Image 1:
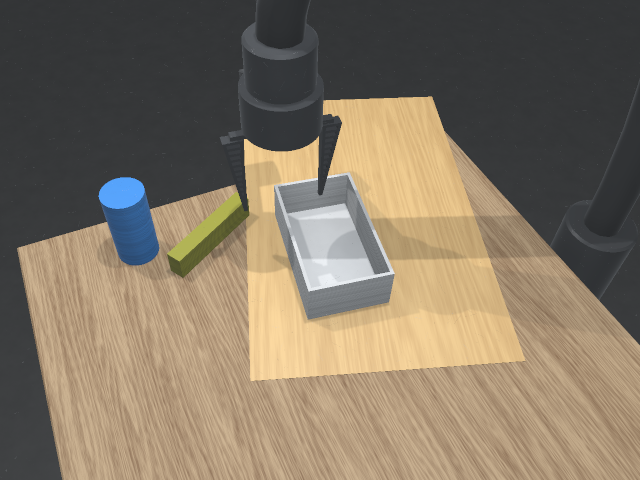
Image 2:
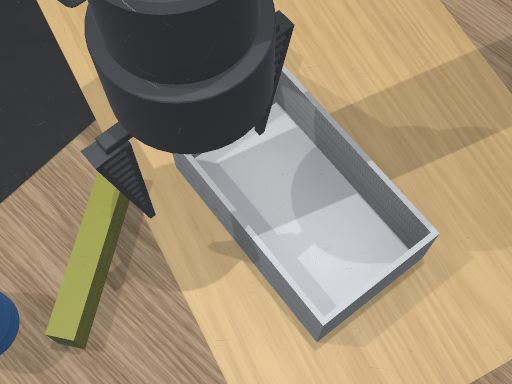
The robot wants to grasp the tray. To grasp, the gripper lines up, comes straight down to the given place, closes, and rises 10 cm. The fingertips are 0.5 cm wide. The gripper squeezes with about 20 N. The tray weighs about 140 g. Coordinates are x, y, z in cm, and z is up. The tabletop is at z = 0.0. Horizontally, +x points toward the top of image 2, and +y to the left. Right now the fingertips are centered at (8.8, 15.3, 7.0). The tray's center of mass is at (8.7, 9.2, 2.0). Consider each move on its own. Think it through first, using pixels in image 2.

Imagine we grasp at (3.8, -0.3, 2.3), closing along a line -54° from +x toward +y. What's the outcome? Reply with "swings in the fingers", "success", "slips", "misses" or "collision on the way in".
Open fingertips: (390, 302) and (486, 231)
Their height above the table: 2.3 cm
Way in: clear.
Between the pads: nothing. They close 0.9 cm to the side of it.
Answer: misses

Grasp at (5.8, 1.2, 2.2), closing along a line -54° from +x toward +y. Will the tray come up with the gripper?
Open fingertips: (365, 273) and (460, 204)
Their height above the table: 2.2 cm
Way in: clear.
The fingers overlap it by 3.2 cm from their tips.
Width at the pads: 0.3 cm
Once gripped, the pads press on it head-on.
Weight: about 140 g
Center of mass: (296, 201), 8.5 cm horizontally from the middle of where it's gripped
The pads can hold that.
Answer: Yes

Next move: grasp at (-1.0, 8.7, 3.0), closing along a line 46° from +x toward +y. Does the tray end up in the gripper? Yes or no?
Open fingertips: (261, 290) and (359, 383)
Their height above the table: 3.0 cm
Way in: clear.
Between the pads: nothing. They close 0.3 cm to the side of it.
Answer: No

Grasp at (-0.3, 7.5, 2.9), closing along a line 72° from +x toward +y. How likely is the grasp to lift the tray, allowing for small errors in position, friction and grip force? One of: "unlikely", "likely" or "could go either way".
Open fingertips: (265, 303) and (392, 343)
Their height above the table: 2.9 cm
Way in: clear.
The fingers overlap it by 2.5 cm from their tips.
They meet a corner or a slope.
That's too steep for friction to hold.
Answer: unlikely

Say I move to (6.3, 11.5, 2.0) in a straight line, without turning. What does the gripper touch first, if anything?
Path of the gripper's tip: (206, 171) to (265, 233)
Height above the table: 7.0 cm to 2.0 cm
Nothing is in the way.
Answer: Nothing

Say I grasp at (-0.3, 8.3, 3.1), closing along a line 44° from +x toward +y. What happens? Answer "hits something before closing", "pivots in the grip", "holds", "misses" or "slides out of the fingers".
Open fingertips: (268, 277) and (363, 372)
Their height above the table: 3.1 cm
Way in: a finger hits the tray at (272, 263).
Answer: hits something before closing
